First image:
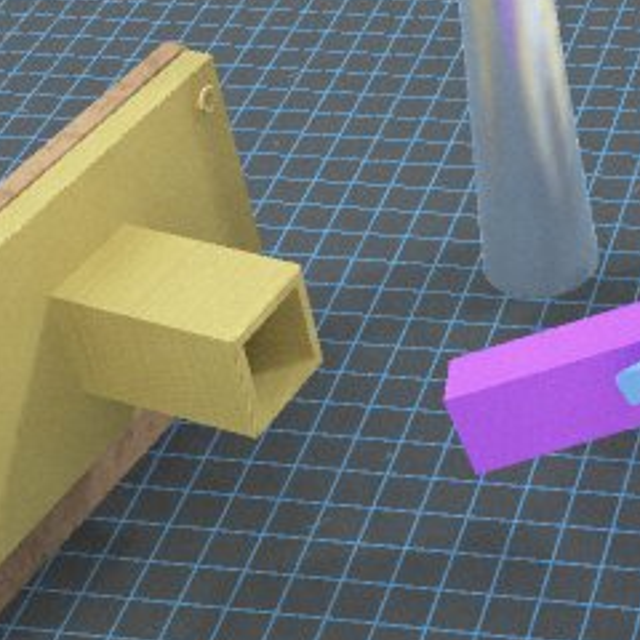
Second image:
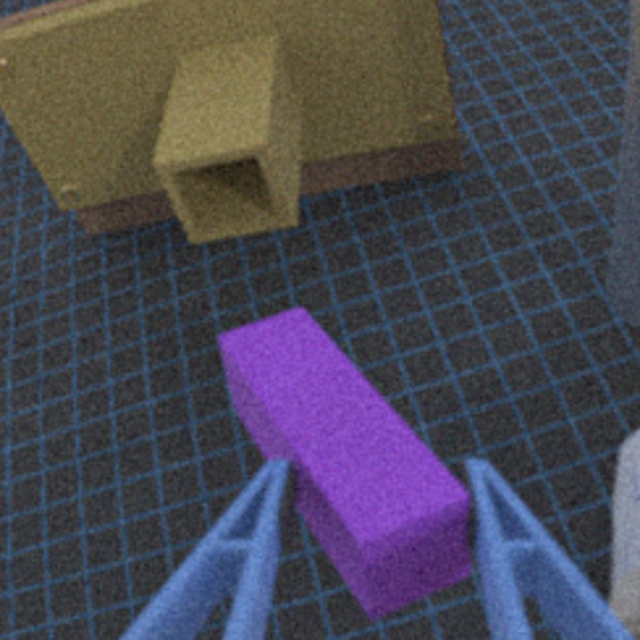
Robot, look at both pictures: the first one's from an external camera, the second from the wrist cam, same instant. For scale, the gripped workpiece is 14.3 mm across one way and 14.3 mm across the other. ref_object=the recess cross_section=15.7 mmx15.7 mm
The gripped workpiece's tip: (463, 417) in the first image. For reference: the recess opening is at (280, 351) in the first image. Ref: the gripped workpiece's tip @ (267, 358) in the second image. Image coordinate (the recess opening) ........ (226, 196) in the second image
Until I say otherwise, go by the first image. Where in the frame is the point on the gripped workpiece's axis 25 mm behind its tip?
(609, 372)
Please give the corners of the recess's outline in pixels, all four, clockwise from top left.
(296, 285), (314, 358), (263, 418), (242, 344)
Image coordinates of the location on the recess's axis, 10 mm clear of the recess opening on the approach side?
(333, 365)
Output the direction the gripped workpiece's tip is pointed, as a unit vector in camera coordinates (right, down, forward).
[-0.95, 0.29, 0.08]
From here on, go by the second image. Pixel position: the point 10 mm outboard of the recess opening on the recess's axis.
(221, 237)
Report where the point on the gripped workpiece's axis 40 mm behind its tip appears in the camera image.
(381, 510)
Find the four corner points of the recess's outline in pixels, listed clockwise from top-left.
(169, 173), (256, 155), (281, 220), (199, 234)
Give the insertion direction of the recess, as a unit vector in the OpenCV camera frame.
[-0.04, -0.80, 0.60]
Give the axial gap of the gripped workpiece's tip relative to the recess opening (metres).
0.0285 m
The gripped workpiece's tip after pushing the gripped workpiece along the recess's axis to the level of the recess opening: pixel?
(274, 232)
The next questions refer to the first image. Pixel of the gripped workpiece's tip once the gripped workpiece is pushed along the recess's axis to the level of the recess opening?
(311, 378)
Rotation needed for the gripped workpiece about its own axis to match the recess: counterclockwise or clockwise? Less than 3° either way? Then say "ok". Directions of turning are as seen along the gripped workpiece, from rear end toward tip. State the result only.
counterclockwise
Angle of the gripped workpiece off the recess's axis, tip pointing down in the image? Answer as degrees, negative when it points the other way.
+30.8
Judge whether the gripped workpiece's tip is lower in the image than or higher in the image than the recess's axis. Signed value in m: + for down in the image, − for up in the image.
+0.0029
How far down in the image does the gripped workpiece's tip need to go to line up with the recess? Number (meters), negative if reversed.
-0.0029
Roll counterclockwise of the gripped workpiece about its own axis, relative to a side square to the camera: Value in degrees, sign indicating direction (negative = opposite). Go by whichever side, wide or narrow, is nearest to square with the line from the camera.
+25.9
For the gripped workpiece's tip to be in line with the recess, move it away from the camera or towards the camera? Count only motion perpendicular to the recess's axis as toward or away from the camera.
towards
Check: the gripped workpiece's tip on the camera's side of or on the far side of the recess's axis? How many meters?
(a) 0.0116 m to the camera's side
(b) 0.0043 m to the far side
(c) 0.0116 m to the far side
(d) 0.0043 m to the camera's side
c
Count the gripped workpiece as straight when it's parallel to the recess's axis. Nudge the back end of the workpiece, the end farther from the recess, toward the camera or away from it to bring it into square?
Toward the camera
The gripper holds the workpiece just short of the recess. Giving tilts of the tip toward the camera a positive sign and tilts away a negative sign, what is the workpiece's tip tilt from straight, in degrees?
+10.4°
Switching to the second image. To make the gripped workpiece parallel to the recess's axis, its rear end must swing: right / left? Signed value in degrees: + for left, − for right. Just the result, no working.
+21.4
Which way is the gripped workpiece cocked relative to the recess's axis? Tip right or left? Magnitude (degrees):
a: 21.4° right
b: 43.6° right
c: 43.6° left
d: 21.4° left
d
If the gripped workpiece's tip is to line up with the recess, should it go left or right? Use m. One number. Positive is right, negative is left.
-0.0092
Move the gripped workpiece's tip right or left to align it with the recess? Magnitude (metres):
left, 0.0092 m
